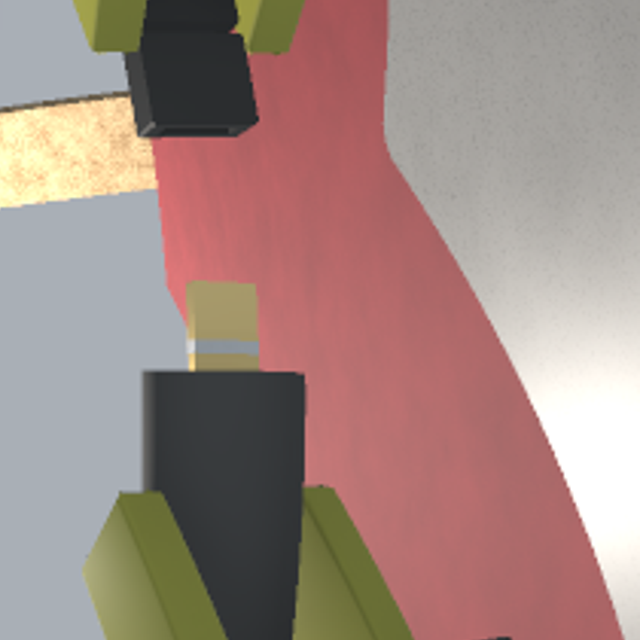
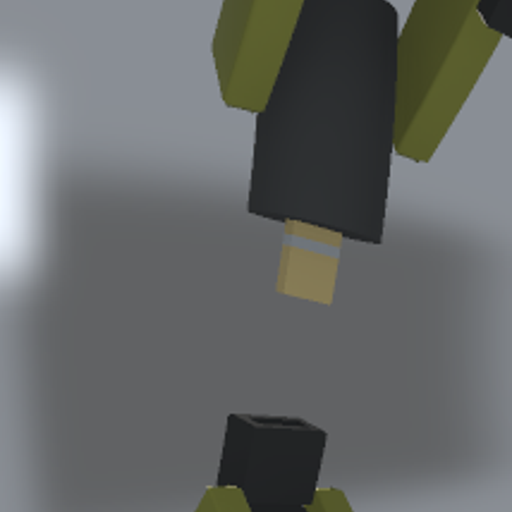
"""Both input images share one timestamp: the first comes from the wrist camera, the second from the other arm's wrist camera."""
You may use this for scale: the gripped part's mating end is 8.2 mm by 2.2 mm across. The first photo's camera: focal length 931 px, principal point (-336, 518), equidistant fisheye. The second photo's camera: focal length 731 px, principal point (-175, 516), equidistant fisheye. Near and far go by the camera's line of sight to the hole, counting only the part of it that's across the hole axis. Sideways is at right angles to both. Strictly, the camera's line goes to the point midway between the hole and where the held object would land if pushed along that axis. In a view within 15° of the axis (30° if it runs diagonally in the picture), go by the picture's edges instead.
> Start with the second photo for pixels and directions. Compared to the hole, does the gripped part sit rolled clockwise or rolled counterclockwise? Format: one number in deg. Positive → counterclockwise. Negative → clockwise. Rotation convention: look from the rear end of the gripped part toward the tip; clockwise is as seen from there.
-4
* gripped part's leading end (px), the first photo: (221, 282)
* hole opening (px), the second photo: (278, 421)

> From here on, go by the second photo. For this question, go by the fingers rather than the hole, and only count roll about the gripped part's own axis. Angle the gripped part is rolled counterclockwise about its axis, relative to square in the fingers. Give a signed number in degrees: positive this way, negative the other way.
+11
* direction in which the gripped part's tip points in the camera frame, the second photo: [-0.06, 0.91, 0.42]
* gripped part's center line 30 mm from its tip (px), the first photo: (220, 547)
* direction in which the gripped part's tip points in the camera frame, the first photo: [-0.03, -0.99, -0.13]
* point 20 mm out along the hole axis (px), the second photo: (297, 282)
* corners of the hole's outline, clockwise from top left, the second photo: (246, 416), (297, 420), (309, 427), (258, 423)
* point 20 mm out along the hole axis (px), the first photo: (218, 301)

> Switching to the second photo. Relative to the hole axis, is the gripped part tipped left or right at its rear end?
right

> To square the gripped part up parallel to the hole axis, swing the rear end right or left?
left
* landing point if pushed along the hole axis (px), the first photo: (201, 128)
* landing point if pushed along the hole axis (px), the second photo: (285, 425)

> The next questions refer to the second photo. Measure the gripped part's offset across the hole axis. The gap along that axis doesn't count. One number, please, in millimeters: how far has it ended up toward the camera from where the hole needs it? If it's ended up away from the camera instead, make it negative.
+1 mm
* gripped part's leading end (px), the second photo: (303, 298)
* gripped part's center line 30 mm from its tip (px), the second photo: (328, 85)
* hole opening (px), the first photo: (197, 131)

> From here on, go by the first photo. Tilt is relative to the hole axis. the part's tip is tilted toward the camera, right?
no

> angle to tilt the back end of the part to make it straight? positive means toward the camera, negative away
-3°
